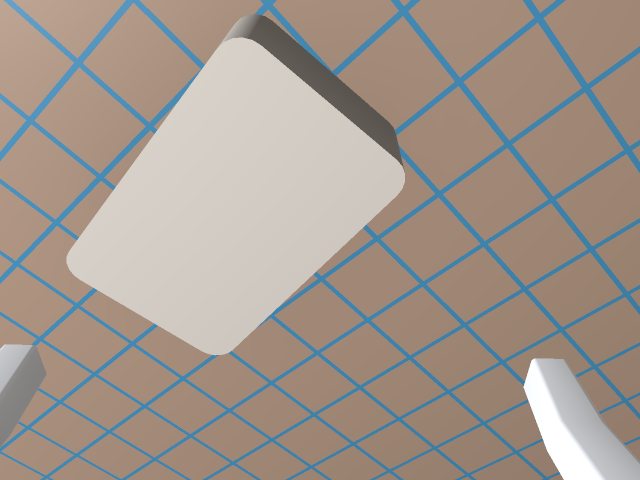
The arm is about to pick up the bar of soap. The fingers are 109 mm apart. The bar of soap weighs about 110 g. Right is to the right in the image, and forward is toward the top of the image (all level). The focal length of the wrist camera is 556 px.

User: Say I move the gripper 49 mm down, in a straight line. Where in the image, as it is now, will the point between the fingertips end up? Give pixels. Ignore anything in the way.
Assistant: (296, 246)

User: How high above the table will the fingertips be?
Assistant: 19 mm

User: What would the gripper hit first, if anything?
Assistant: The bar of soap

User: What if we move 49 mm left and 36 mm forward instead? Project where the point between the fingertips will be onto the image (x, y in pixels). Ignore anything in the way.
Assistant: (18, 229)

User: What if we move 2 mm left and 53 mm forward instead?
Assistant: (260, 148)

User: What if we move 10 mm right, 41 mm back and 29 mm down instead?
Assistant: (328, 393)

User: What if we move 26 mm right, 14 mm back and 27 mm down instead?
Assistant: (386, 332)

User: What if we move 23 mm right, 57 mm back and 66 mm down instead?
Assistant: (364, 348)

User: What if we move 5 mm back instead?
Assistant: (283, 382)

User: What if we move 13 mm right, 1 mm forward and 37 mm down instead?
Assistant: (338, 268)

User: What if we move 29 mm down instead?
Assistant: (291, 287)
